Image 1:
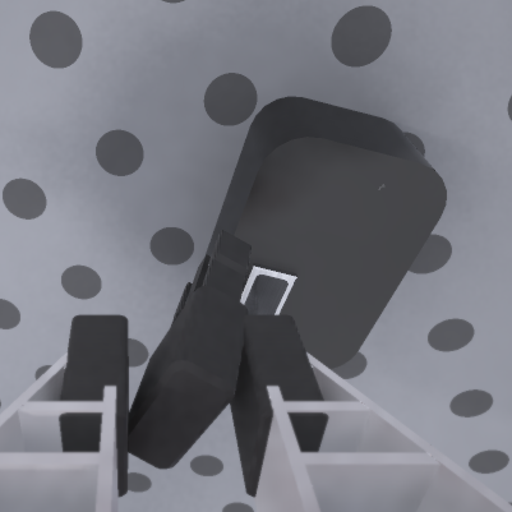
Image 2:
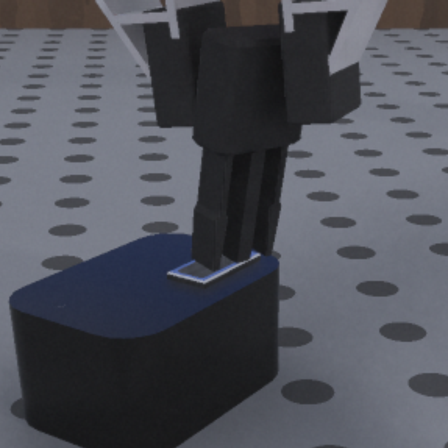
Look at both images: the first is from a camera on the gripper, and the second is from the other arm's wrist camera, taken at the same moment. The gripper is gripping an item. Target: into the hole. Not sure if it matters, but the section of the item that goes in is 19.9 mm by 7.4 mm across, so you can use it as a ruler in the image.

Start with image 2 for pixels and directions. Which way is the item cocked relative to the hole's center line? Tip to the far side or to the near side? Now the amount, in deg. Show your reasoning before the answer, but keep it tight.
If it were straight, the item would be seen about 70° from end-on
It's seen about 65° from end-on
Its rear end leans 70 - 65 = 5° to the near side, so its tip points to the far side
So: 5° to the far side
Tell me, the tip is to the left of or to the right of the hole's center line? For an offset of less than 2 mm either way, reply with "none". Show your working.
Tip at (232, 256), hole at (215, 262)
Gap along the axis ≈ 9.2 mm
Pushed straight in, it lands at (232, 295)
Its miss has a component of 17.0 px right
Scale that way ≈ 4.27 px/mm
Offset = 17.0 / 4.27 = 4.0 mm
So: Right
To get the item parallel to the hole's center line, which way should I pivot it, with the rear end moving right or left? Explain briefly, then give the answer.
Tip at (232, 256)
30 mm back along its center line: (249, 122)
If it were straight, that would be at (230, 117)
The difference has a component of 19.4 px right
At about 4.89 px/mm, that's 19.4 / 4.89 = 4.0 mm
Its rear end leans asin(4.0 / 30) = 8° that way, so its tip points left
So: Left
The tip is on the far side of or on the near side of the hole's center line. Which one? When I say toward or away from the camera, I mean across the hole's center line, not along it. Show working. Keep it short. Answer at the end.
Image 2: tip at (232, 256), hole at (215, 262)
Image 1: tip at (217, 267), hole at (259, 309)
Let g be the gap along the axis, d the offset away from image 2's camera, and s the offset to the right in image 2
s ≈ 4.0 mm
In image 2 it looks 1.2 mm out along the axis: 0.94 g + 0.35 d = 1.2
In image 1 it looks -10.3 mm out along the axis: 0.61 g + 0.78 d + 0.16 s = -10.3
Solving: g = 9.2 mm, d = -21.2 mm
So: Near side
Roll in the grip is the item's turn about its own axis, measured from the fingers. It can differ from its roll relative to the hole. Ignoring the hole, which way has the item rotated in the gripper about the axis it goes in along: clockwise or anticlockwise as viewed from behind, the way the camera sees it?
clockwise
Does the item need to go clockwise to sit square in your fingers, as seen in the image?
No
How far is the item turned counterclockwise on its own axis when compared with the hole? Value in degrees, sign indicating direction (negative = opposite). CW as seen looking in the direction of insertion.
-12
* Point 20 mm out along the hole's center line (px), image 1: (265, 363)
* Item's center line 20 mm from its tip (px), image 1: (201, 319)
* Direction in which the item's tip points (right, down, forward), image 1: [0.27, -0.52, 0.81]
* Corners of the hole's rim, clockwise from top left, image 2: (175, 271), (226, 247), (253, 253), (203, 278)
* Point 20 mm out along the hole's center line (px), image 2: (213, 181)
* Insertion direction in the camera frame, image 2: [-0.02, 0.87, 0.50]
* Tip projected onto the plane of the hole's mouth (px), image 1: (216, 246)
